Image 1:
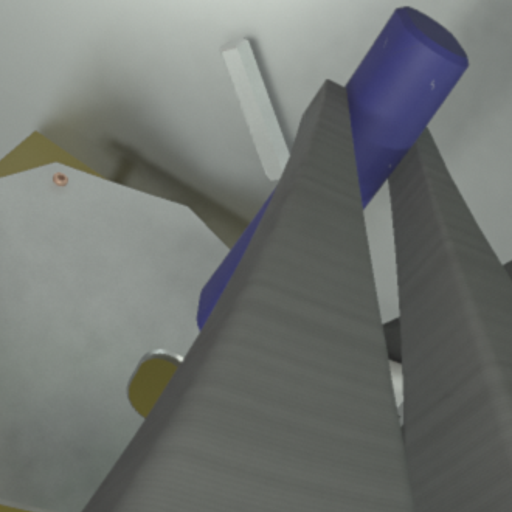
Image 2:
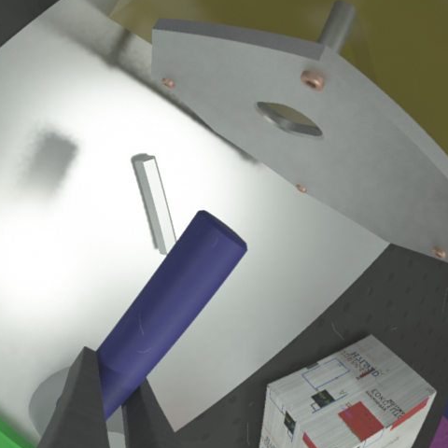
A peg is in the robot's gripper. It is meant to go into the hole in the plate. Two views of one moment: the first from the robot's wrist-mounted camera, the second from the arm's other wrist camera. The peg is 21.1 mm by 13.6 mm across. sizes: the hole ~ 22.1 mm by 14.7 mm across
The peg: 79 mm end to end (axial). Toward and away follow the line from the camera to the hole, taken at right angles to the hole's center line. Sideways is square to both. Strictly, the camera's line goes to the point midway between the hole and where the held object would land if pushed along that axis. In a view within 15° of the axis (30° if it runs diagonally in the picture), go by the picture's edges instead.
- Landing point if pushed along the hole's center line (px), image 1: (165, 387)
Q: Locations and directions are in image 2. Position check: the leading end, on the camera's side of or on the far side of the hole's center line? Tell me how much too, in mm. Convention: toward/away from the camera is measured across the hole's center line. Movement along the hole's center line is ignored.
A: 0.6 mm to the camera's side
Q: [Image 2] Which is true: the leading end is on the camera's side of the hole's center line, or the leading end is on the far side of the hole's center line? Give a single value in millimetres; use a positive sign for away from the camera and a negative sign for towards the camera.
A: -0.6
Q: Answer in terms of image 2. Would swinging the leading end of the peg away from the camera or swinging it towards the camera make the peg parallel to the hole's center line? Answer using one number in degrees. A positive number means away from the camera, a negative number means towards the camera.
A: 4.4
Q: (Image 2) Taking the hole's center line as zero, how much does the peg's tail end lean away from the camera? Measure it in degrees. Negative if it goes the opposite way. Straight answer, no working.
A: 4.4
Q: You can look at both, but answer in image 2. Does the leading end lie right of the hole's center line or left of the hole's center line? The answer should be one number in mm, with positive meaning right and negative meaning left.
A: -0.6
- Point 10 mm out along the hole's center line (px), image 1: (178, 367)
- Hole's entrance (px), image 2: (287, 120)
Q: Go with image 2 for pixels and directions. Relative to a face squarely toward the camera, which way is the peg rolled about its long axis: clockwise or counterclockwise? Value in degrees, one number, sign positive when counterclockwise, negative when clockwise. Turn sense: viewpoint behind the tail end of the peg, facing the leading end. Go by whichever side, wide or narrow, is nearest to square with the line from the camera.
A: -24.1
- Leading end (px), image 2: (224, 225)
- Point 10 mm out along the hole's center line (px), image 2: (270, 151)
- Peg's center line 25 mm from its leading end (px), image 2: (170, 299)
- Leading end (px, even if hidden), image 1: (223, 320)
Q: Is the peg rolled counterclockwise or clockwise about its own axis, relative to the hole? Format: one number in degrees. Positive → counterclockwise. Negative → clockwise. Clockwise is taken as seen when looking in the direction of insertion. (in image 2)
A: 11.2
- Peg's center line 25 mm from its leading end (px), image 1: (281, 246)
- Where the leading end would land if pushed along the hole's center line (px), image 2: (285, 118)
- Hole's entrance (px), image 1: (162, 385)
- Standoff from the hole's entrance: 33.5 mm
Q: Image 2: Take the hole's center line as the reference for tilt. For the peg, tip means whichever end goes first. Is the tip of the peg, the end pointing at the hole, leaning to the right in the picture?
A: Yes
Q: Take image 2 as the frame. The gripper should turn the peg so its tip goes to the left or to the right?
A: So the tip goes to the left.
